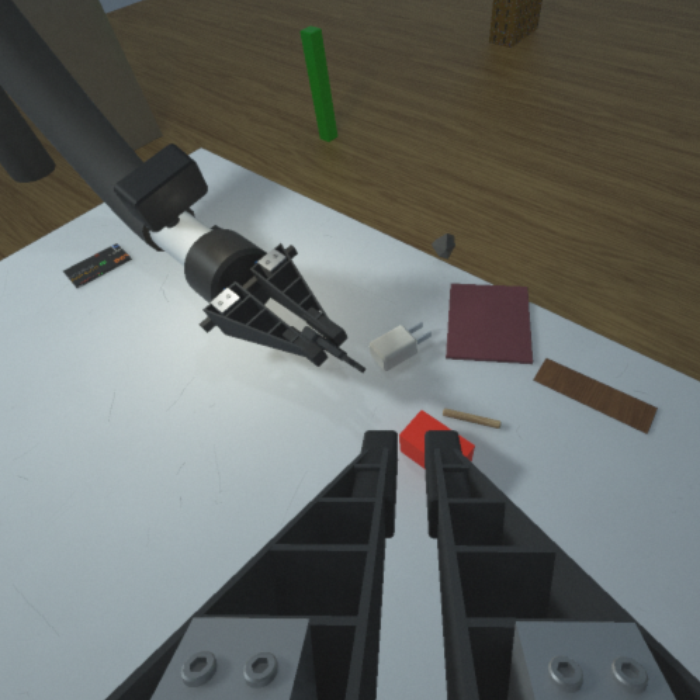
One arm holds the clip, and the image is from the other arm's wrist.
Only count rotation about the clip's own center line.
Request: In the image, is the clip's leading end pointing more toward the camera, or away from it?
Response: toward
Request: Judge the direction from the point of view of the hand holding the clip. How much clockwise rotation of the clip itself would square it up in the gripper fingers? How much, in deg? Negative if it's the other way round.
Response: -16
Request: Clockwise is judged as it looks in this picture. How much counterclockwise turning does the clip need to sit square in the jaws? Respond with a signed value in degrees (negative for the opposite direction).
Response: -16
